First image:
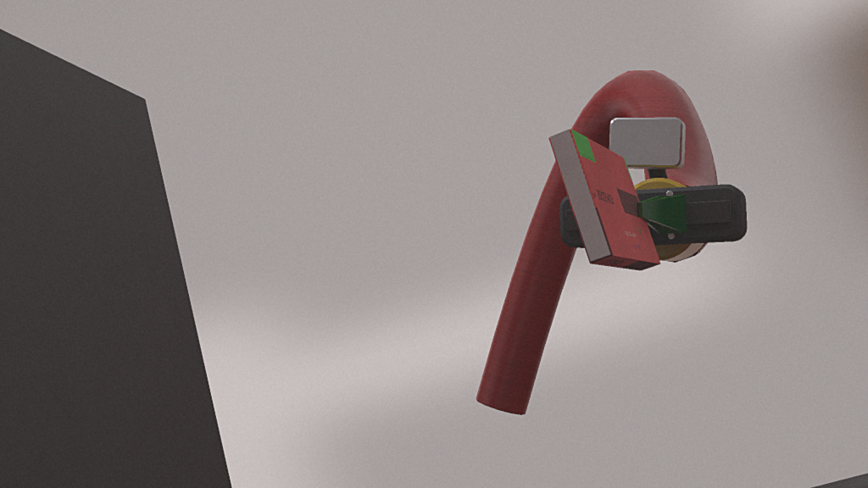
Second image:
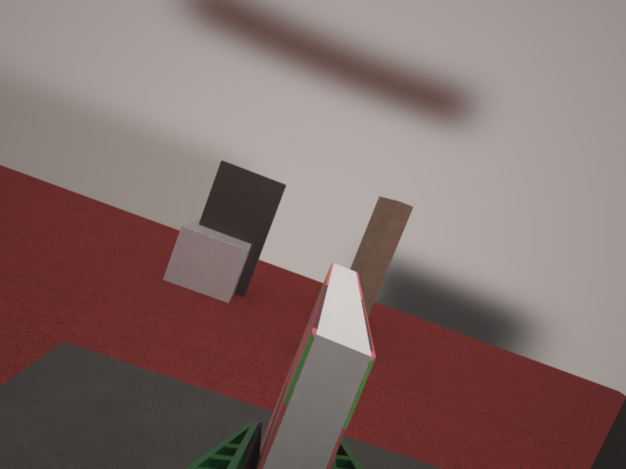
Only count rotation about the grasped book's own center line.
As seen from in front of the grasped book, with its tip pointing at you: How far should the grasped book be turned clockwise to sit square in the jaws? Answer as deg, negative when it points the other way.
17
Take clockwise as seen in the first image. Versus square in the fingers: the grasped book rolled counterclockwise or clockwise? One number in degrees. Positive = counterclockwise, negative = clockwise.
17
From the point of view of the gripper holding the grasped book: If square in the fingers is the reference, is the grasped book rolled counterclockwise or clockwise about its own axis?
Clockwise
